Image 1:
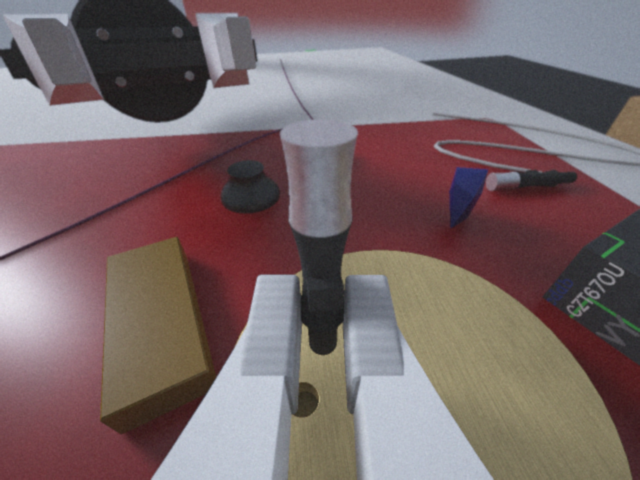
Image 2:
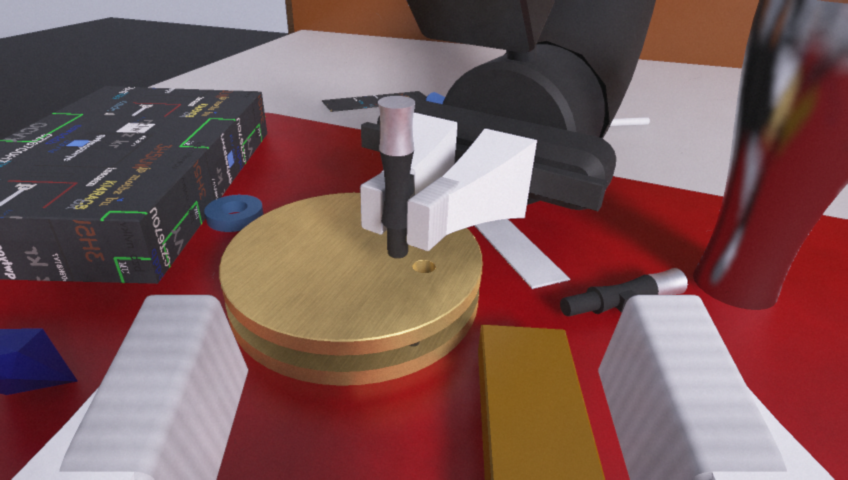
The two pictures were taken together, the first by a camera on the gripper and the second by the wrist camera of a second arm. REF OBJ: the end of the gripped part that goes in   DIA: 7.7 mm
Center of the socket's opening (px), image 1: [302, 399]
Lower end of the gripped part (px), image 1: [323, 342]
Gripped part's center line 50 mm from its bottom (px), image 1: [319, 174]
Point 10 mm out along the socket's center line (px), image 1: [300, 383]
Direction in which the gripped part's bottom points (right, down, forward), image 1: [0.01, 0.77, 0.64]
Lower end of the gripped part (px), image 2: [397, 252]
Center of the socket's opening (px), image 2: [424, 266]
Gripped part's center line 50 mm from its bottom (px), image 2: [396, 123]
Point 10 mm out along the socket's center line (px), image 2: [425, 244]
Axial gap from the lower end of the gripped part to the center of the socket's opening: 10.4 mm
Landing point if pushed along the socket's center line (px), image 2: [397, 275]
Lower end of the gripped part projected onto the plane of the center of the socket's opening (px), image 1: [323, 360]
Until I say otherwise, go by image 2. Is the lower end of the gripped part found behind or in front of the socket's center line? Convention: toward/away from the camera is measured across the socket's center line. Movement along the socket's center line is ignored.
In front
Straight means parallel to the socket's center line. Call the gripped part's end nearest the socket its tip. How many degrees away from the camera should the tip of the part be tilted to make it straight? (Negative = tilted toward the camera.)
-2°
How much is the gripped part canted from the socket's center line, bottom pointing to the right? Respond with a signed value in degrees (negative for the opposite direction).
1
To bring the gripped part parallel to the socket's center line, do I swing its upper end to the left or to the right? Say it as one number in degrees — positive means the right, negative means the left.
1
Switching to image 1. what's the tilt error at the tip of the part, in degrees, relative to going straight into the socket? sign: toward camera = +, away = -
+2°
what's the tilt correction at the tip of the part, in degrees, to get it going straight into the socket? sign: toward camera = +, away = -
-2°
